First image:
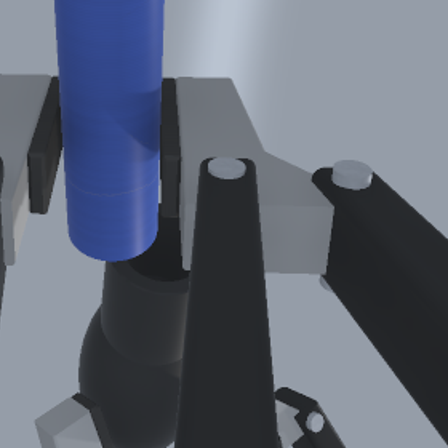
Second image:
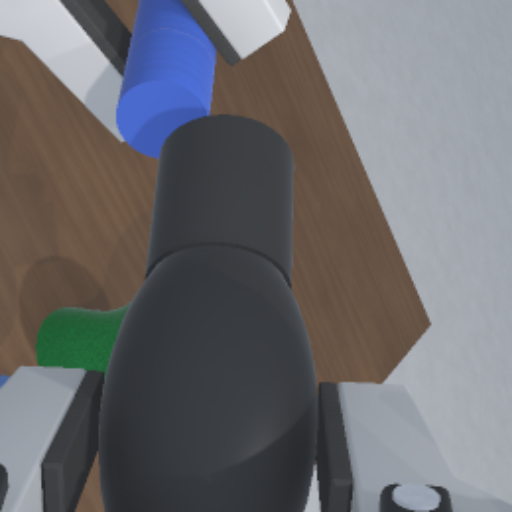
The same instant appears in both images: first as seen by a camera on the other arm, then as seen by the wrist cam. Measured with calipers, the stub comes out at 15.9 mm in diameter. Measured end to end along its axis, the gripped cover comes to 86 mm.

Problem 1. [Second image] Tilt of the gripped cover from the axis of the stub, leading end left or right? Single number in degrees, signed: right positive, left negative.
-1

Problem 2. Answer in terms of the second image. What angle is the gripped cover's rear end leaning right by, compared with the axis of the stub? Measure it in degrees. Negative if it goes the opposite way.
1

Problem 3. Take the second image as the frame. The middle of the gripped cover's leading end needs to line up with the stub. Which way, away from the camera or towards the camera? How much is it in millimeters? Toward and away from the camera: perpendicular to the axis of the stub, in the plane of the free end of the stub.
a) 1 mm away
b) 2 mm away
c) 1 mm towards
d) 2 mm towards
b

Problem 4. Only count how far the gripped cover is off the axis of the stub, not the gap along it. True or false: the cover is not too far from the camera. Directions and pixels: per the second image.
True

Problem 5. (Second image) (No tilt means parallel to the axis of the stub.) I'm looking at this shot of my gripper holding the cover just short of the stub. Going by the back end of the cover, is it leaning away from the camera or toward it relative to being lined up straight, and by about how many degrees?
Away from the camera, 7°

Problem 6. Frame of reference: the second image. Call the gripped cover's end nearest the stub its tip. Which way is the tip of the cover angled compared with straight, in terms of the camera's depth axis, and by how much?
Toward the camera, 7°
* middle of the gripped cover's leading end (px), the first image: (163,245)
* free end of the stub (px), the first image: (112,227)
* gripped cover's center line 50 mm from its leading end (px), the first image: (141,378)
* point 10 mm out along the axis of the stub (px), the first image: (113,266)
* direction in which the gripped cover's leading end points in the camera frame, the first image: [0.06, -0.77, -0.64]
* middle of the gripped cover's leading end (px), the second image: (226,163)
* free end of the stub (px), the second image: (162,121)
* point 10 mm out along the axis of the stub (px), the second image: (156,159)
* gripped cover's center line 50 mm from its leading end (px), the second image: (207,441)
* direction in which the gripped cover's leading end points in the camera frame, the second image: [0.06, -0.87, 0.50]
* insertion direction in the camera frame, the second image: [0.07, -0.79, 0.60]
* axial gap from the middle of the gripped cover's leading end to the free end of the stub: 11 mm
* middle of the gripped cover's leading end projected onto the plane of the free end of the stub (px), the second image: (230,120)
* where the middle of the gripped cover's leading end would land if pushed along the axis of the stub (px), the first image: (165,202)

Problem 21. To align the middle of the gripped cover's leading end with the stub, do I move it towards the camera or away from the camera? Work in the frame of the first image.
towards
